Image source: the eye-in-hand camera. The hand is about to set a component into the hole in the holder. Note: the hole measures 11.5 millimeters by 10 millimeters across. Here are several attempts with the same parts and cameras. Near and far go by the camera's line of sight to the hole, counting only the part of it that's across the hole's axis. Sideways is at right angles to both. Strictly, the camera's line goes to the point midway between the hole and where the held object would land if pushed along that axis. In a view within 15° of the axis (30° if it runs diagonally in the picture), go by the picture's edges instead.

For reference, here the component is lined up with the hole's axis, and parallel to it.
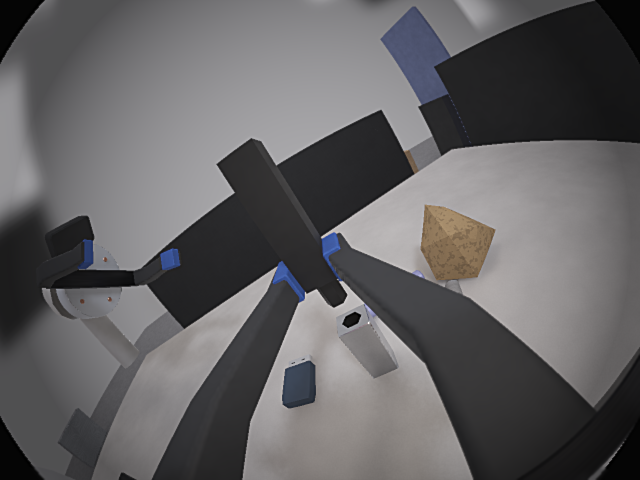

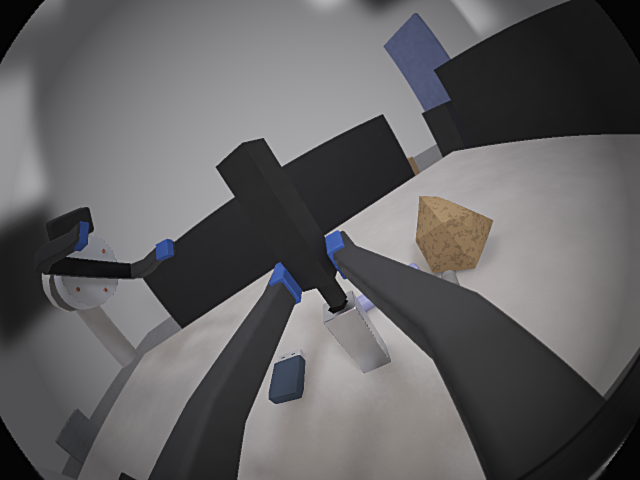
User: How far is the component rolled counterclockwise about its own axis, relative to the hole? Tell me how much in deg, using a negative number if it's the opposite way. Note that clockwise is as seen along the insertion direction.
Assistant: -19

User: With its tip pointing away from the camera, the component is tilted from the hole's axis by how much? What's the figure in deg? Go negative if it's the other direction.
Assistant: 2
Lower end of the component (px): (337, 300)
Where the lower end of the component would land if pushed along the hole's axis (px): (340, 304)
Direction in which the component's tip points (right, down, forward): [0.51, 0.80, 0.31]

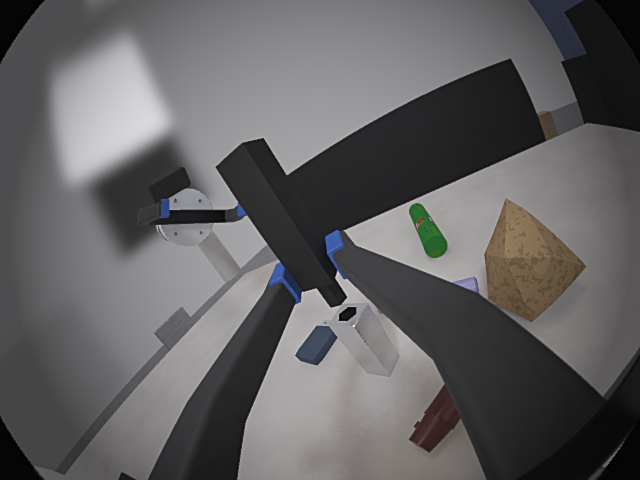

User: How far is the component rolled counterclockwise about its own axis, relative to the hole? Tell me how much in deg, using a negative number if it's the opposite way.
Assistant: 18

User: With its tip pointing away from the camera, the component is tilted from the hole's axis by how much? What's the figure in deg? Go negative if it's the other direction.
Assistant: 4
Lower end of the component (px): (337, 300)
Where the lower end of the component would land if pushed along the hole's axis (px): (347, 313)
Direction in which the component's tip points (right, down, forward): [0.51, 0.80, 0.31]

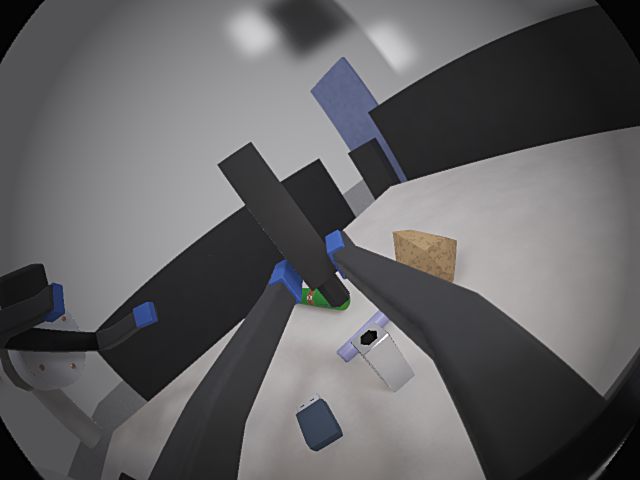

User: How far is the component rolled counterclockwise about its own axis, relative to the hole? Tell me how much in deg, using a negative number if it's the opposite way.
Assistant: -1

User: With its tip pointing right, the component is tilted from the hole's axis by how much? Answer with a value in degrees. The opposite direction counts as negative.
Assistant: 2

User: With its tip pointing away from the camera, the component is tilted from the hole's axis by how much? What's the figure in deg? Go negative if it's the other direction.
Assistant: -5
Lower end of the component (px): (341, 300)
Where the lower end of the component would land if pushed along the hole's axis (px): (368, 337)
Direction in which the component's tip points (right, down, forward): [0.58, 0.80, 0.17]

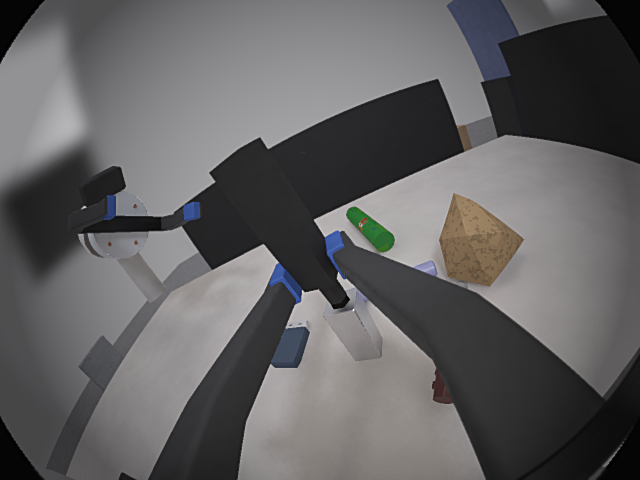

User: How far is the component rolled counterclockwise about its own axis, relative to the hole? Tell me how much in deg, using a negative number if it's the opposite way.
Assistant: -3

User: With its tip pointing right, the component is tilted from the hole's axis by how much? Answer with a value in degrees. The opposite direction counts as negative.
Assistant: 5

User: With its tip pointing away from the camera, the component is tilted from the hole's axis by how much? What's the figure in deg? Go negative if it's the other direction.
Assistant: 4
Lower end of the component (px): (337, 296)
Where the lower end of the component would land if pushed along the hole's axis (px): (341, 302)
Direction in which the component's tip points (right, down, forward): [0.50, 0.74, 0.45]

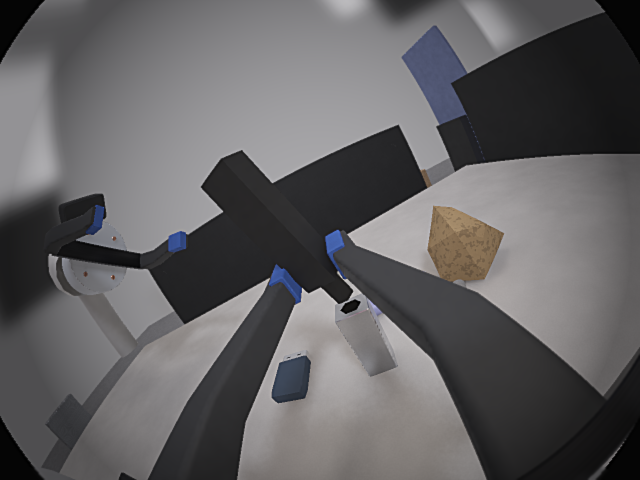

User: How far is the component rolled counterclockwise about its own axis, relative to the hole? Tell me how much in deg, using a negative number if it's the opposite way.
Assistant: -16

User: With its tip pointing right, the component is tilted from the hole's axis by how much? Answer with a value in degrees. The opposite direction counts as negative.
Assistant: 14

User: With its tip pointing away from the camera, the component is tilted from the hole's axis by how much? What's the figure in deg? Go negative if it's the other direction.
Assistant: 4
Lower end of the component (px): (344, 295)
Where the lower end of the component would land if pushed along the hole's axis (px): (350, 306)
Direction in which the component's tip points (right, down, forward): [0.65, 0.70, 0.29]

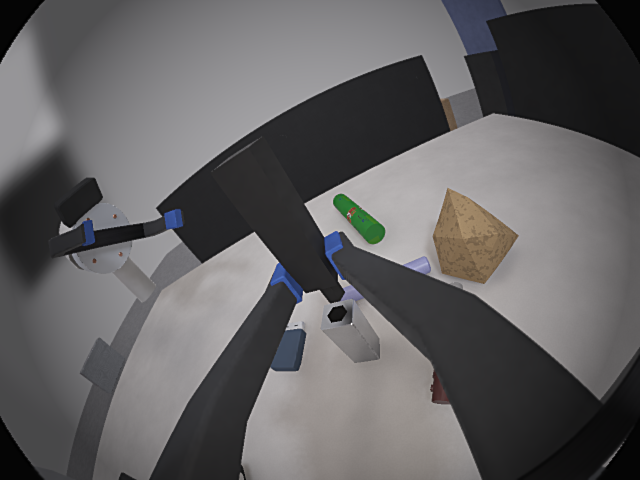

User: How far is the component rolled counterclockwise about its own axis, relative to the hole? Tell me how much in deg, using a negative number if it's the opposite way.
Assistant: 2

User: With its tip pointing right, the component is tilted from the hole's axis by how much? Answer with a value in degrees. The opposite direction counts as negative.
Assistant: 0

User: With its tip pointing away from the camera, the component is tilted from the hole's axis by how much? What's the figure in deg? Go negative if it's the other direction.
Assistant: 3
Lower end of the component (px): (335, 295)
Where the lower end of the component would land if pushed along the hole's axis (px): (341, 303)
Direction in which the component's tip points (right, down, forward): [0.45, 0.72, 0.53]

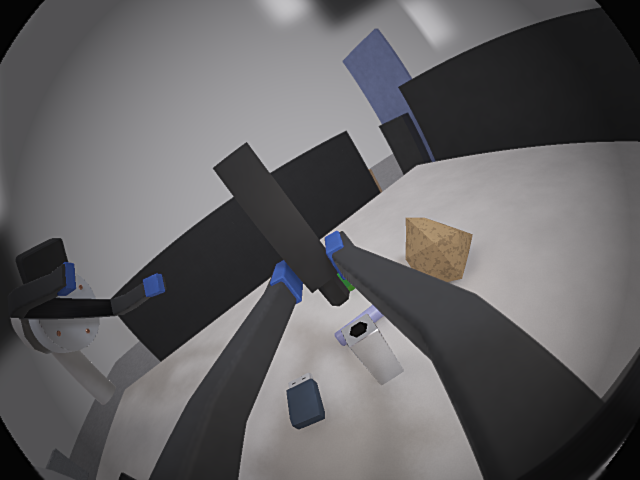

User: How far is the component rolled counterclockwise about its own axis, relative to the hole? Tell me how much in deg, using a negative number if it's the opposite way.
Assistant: 4

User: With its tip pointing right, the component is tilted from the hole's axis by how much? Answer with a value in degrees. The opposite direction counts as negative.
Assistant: 4

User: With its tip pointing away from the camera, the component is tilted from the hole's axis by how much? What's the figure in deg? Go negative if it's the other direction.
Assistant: -4
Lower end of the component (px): (341, 299)
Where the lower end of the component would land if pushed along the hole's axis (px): (361, 328)
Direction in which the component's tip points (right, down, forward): [0.58, 0.78, 0.24]
